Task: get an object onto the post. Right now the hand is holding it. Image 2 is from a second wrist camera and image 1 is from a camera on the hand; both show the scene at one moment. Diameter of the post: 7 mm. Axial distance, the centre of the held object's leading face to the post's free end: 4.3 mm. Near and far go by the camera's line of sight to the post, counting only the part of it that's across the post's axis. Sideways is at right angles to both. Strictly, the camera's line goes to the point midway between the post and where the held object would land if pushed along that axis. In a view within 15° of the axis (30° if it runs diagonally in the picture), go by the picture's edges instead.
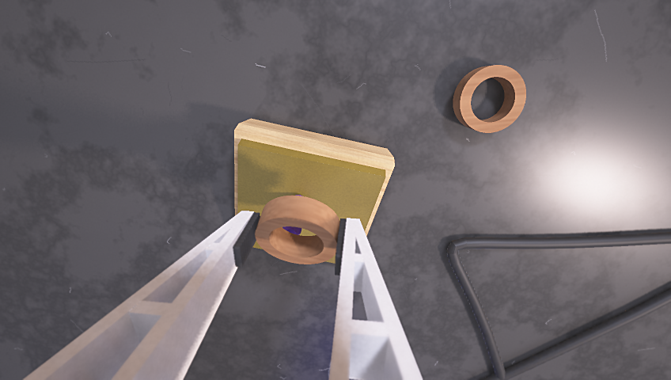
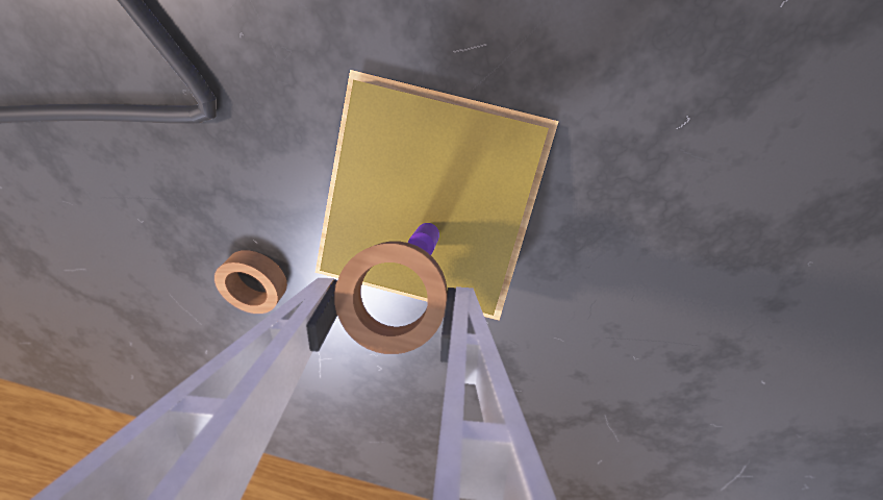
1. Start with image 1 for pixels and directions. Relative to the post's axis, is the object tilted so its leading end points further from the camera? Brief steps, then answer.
Leading end at (301,220)
10 mm back along its center line: (295,246)
If it were straight, that would be at (295,244)
The difference has a component of 3.0 px further from the camera
At about 2.09 px/mm, that's 3.0 / 2.09 = 1.4 mm
Its tail end leans asin(1.4 / 10) = 8° that way, so its leading end points nearer to the camera
Answer: No
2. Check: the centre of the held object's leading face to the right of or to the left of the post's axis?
Right
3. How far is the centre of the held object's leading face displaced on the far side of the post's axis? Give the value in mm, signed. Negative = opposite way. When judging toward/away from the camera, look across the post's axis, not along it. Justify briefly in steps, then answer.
Image 1: leading end at (301,220), post at (291,232)
Image 2: leading end at (395,292), post at (420,247)
Let g be the gap along the axis, d the offset away from image 1's camera, and s the offset to the right in image 1
s ≈ 2.5 mm
In image 1 it looks -4.6 mm out along the axis: 0.75 g + 0.66 d - 0.01 s = -4.6
In image 2 it looks 12.8 mm out along the axis: 0.26 g - 0.94 d + 0.23 s = 12.8
Solving: g = 4.3 mm, d = -11.8 mm
Answer: -11.8
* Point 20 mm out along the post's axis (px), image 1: (278,279)
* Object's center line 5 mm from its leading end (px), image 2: (392,296)
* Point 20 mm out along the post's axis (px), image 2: (407,268)
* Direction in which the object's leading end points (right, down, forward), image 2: [0.04, -0.10, 0.99]
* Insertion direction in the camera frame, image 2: [0.08, -0.23, 0.97]
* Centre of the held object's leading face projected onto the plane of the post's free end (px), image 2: (398,287)
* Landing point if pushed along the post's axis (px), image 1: (303,212)
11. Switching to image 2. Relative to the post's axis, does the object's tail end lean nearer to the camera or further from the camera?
Nearer
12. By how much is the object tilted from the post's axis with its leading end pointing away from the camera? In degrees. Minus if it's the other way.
+8
